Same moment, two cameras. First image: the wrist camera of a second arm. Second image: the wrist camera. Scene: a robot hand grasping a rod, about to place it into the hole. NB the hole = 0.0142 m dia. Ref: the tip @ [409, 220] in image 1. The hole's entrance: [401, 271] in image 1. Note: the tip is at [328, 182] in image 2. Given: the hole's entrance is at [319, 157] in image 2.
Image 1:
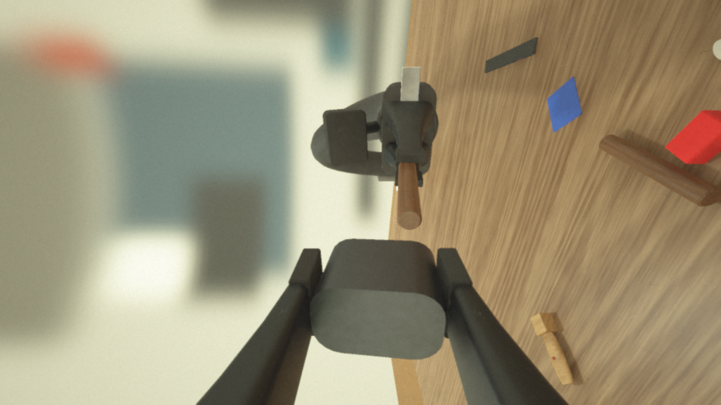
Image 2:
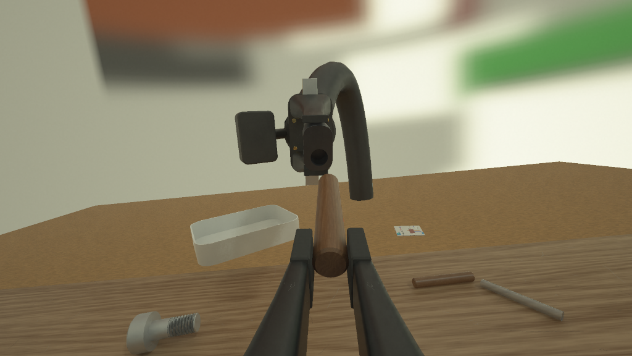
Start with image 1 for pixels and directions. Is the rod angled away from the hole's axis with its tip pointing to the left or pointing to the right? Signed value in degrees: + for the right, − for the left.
0
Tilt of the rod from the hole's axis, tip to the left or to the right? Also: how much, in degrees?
0°
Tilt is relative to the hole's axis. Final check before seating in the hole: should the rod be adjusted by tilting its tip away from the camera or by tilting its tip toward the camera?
It should be adjusted by tilting its tip 5° toward the camera.
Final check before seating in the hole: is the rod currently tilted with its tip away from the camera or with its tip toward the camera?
It is tilted with its tip 5° away from the camera.
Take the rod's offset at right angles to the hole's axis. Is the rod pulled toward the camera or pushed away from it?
pushed
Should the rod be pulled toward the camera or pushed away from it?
pulled
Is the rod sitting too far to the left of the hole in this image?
No
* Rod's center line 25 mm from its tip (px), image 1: [408, 198]
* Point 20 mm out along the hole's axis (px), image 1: [401, 242]
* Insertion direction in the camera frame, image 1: [-0.13, 0.38, -0.92]
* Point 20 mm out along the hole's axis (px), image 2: [321, 164]
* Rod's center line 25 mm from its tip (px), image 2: [328, 199]
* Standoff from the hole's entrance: 47.5 mm
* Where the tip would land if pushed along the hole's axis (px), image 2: [322, 162]
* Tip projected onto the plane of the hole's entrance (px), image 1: [412, 277]
